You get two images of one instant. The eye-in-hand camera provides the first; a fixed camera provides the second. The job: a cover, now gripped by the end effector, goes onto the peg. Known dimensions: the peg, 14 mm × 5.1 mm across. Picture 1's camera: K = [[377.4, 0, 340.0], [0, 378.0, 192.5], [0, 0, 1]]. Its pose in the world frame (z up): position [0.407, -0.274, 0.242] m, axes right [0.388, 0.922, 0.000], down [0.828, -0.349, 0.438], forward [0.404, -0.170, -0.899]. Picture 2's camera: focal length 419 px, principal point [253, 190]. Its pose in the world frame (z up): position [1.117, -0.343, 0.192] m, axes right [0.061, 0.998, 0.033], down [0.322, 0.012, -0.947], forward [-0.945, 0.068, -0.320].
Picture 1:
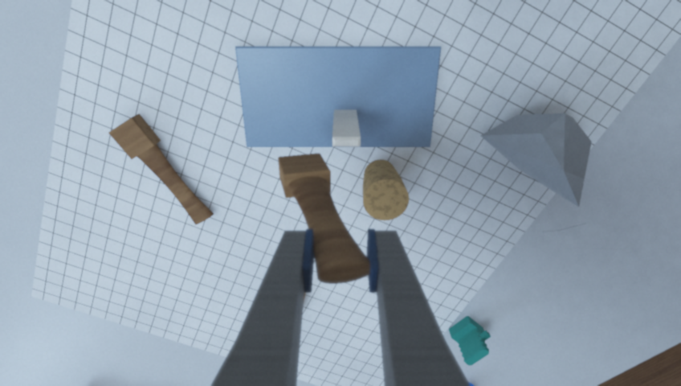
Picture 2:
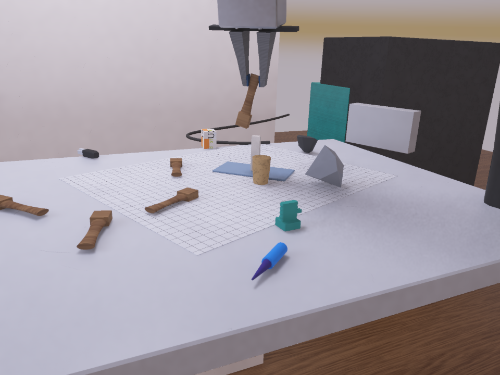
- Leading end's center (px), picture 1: [299, 165]
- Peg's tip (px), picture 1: [346, 142]
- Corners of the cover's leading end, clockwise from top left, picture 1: [277, 156], [320, 152], [320, 174], [279, 178]
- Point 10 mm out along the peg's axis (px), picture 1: [346, 149]
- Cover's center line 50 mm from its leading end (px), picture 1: [322, 218]
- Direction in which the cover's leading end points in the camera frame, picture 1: [-0.26, -0.44, 0.86]
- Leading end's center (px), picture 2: [241, 126]
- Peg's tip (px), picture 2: [256, 135]
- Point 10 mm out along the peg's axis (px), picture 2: [256, 129]
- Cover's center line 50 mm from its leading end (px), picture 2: [250, 95]
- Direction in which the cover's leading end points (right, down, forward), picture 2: [-0.27, 0.88, 0.40]
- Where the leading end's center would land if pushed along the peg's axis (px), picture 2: [241, 134]
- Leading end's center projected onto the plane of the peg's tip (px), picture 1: [302, 155]
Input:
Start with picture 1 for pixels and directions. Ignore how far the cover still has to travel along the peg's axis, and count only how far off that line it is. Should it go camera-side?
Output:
Yes.
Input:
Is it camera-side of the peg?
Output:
No.
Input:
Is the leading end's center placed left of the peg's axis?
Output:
Yes
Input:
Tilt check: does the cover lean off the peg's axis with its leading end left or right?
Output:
Left
